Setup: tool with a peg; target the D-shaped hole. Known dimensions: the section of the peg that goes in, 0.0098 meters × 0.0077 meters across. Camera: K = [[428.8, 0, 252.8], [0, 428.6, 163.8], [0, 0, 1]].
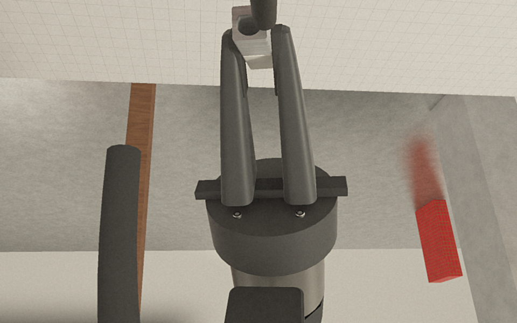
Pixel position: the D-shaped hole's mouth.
(249, 22)
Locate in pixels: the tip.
(264, 18)
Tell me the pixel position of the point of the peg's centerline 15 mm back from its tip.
(263, 4)
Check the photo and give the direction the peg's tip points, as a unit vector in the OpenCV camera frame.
[0.04, 0.01, 1.00]
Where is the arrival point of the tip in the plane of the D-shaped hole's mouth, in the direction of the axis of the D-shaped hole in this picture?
(265, 22)
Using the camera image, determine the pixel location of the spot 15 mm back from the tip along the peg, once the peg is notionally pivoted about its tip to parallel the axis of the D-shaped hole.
(260, 4)
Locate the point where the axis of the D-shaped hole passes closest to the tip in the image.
(247, 19)
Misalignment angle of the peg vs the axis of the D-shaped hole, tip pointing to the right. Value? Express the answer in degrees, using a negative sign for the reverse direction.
-4.5
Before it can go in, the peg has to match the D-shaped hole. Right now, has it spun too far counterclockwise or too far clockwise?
clockwise
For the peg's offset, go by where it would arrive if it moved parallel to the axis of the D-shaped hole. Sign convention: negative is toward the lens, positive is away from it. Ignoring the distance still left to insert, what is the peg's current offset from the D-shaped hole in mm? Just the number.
-2.3
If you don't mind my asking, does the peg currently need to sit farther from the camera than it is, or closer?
farther
